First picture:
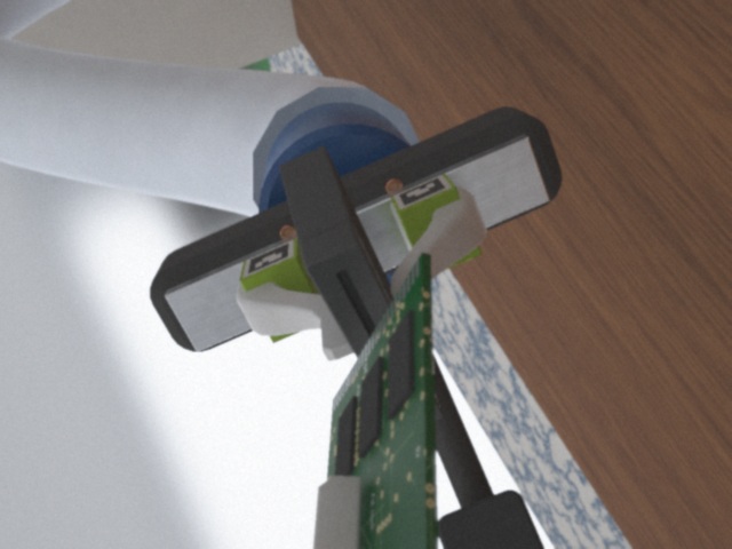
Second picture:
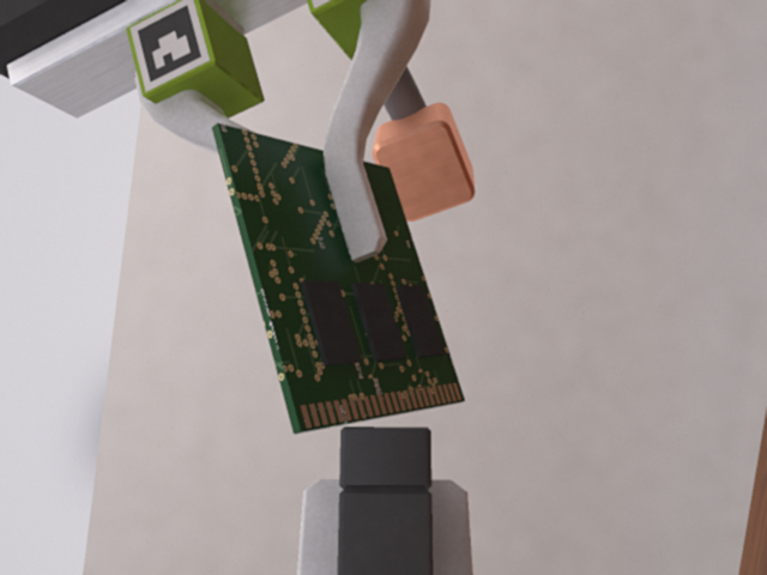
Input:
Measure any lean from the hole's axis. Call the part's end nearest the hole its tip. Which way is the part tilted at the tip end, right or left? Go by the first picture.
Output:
Right

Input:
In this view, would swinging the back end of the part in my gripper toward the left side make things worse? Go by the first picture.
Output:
Yes

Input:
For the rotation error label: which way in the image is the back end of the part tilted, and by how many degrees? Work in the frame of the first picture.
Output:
Left, 17°

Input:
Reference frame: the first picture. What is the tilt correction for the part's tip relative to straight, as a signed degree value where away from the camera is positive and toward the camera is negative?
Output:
+5°

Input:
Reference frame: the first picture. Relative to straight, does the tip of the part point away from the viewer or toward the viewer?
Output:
toward

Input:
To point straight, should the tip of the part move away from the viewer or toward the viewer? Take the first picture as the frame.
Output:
away

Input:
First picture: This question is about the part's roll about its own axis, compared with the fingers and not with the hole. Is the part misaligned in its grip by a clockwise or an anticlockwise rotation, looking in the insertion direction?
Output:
Clockwise

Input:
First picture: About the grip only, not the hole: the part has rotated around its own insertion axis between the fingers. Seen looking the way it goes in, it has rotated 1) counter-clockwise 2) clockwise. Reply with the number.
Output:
2

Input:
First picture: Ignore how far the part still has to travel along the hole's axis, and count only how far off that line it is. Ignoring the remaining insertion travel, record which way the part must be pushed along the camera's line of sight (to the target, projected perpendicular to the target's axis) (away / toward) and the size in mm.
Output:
Away, 13.7 mm

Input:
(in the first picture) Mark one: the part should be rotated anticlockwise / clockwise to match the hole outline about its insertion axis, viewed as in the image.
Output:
anticlockwise
